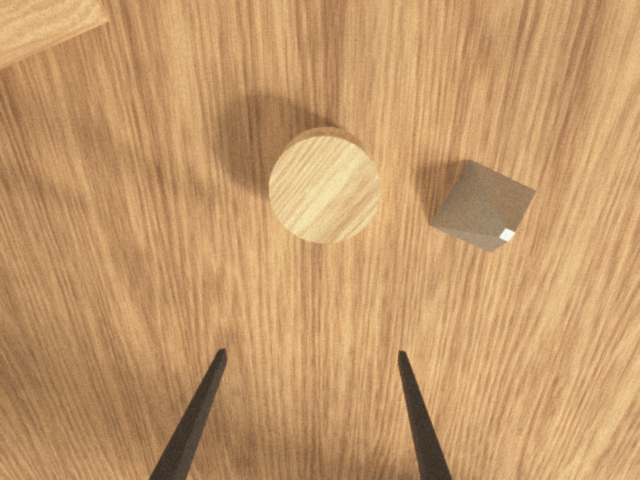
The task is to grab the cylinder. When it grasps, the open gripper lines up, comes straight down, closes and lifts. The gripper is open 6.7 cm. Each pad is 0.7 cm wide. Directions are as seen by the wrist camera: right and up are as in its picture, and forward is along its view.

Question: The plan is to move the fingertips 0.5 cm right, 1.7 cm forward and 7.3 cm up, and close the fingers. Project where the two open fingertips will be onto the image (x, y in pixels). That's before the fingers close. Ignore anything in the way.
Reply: [247, 176] and [401, 174]

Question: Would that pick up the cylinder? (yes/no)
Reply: yes

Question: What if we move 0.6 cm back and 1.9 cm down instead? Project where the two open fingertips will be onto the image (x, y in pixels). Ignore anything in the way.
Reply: [223, 409] and [401, 412]

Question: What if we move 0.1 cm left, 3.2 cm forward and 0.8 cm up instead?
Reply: [241, 316] and [382, 317]

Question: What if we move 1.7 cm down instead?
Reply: [226, 396] and [398, 399]
